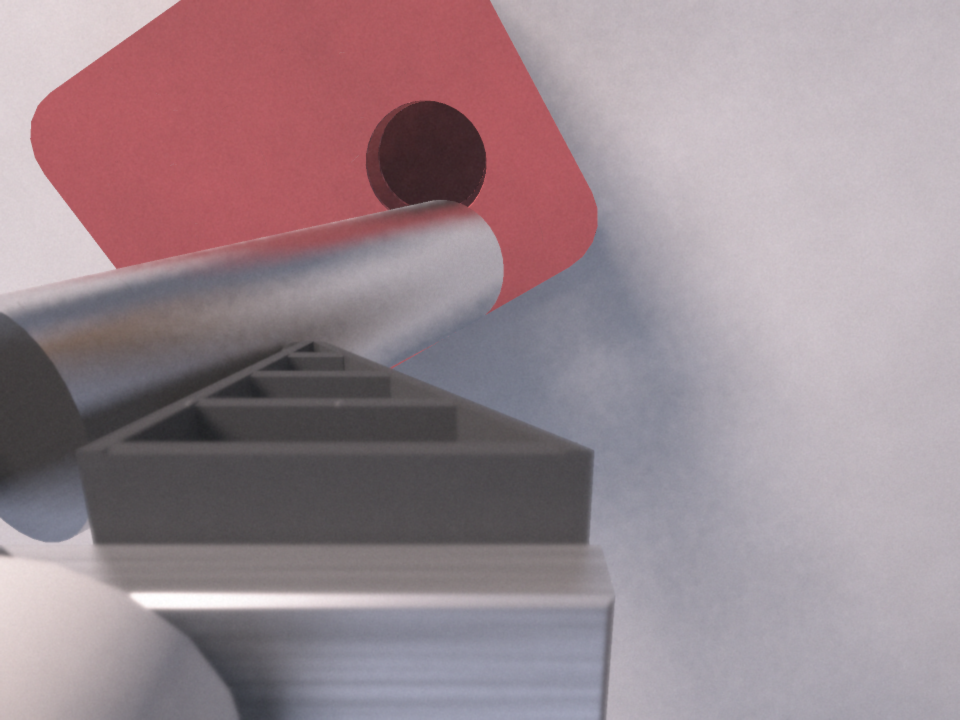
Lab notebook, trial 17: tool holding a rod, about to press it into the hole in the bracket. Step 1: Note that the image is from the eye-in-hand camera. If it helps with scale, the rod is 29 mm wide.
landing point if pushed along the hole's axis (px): x=449, y=246

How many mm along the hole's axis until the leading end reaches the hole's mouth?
Can't tell exactly from nearly end-on: about 9 to 29 mm. A look from the side would help.
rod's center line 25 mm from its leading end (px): x=383, y=288
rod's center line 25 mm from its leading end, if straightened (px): x=440, y=291
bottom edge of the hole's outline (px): x=427, y=225
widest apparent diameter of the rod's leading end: 129 px
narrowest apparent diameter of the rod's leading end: 108 px

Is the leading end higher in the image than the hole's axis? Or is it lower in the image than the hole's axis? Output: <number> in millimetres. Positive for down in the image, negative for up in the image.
20.3

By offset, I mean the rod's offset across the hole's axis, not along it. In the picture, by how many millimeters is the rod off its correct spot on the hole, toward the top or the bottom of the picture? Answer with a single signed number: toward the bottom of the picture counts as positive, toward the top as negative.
+20.3 mm
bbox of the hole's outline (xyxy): [365, 100, 486, 224]
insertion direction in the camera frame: [0.00, -0.33, 0.95]
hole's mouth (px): x=426, y=164
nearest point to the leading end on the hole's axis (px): x=419, y=172

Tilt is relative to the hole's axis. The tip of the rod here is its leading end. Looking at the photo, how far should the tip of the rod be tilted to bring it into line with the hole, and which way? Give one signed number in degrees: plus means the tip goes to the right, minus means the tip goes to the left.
-27.4°

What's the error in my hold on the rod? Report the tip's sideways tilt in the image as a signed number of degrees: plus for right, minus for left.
27.4°
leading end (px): x=445, y=265
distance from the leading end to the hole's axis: 21.0 mm
